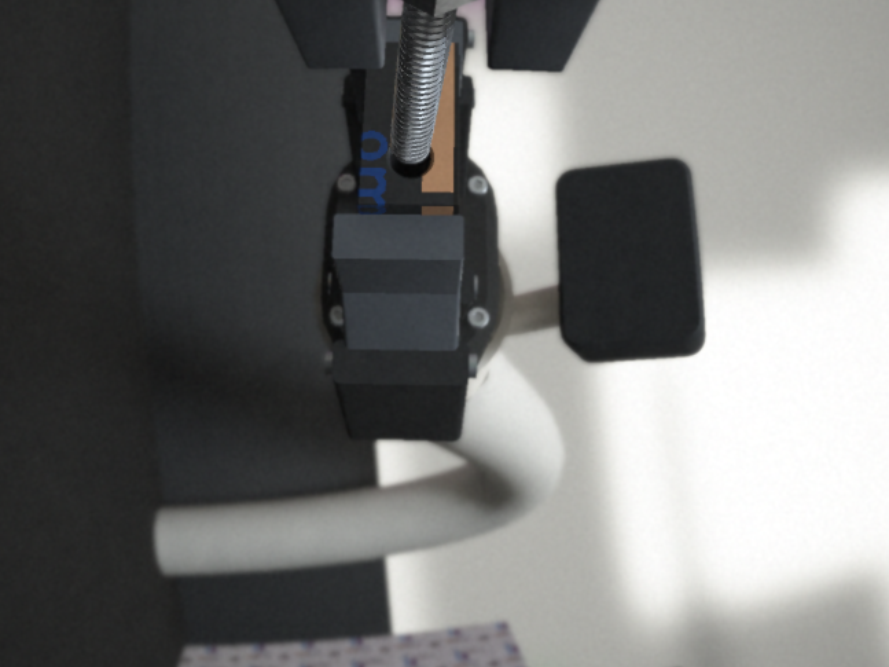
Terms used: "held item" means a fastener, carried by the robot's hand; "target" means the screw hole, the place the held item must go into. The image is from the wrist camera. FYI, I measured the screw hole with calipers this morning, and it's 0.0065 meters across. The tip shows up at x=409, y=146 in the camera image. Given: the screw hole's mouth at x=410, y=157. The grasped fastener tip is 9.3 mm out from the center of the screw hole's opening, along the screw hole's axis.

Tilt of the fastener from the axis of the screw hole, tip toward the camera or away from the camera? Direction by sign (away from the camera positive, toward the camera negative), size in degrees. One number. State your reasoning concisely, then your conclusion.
If it were straight, the fastener would be seen about 26° from end-on
It's seen about 28° from end-on
Its back end leans 28 - 26 = 2° away from the camera, so its tip points toward the camera
So: -2
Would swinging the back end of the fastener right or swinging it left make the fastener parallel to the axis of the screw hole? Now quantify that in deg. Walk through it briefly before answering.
Tip at x=409, y=146
30 mm back along its center line: x=427, y=21
If it were straight, that would be at x=403, y=26
The difference has a component of 24.3 px right
At about 9.2 px/mm, that's 24.3 / 9.2 = 2.6 mm
Its back end leans asin(2.6 / 30) = 5° that way, so its tip points left
So: 5° left
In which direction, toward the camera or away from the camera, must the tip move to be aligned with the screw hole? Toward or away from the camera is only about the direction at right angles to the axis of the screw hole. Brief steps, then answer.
Tip at x=409, y=146, screw hole at x=410, y=157
Gap along the axis ≈ 9.3 mm
Pushed straight in, it lands at x=411, y=173
Its miss has a component of 15.5 px toward the camera
Scale that way ≈ 5.78 px/mm
Offset = 15.5 / 5.78 = 2.7 mm
So: away
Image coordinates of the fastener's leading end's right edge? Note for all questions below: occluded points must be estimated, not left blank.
x=429, y=146
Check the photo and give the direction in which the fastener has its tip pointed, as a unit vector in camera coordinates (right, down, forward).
[-0.09, 0.29, 0.95]
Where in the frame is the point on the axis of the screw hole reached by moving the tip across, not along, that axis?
x=408, y=130
